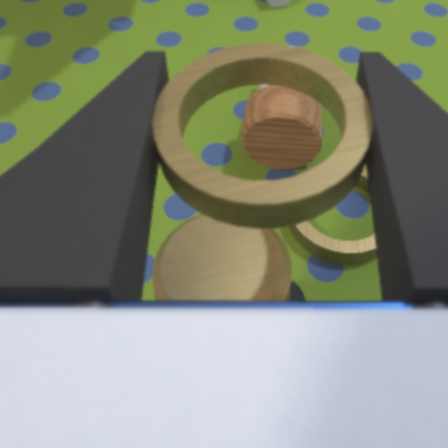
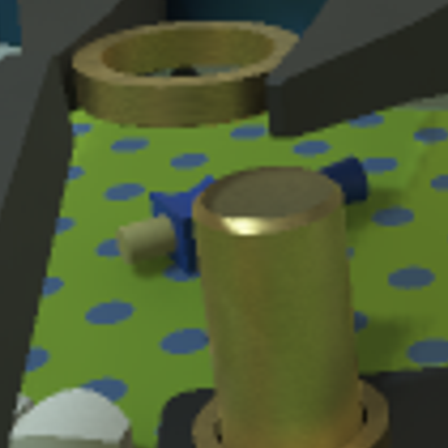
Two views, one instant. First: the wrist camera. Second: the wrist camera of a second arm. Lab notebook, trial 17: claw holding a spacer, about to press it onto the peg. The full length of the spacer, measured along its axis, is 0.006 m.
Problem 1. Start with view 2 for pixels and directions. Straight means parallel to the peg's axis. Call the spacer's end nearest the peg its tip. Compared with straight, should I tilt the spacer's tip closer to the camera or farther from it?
Farther from the camera.

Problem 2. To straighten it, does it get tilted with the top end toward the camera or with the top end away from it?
Top toward

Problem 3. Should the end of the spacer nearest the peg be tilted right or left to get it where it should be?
right

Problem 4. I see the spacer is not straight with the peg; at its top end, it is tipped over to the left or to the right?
It is tipped to the right.

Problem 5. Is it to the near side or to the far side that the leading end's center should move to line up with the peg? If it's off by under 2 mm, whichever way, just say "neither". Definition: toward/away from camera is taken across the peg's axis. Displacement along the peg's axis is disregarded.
far side
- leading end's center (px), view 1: (262, 140)
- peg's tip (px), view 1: (222, 262)
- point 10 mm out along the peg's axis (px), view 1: (221, 229)
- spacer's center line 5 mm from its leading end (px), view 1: (262, 119)
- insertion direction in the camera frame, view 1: [-0.02, 0.74, 0.67]
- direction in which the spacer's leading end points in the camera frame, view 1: [0.00, 0.71, 0.70]
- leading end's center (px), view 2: (192, 91)
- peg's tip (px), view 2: (266, 191)
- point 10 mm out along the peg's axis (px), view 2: (260, 135)
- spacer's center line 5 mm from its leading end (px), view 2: (189, 59)
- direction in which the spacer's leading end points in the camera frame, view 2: [0.03, 0.93, 0.36]
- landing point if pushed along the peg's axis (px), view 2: (207, 215)
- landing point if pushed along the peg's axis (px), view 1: (259, 217)
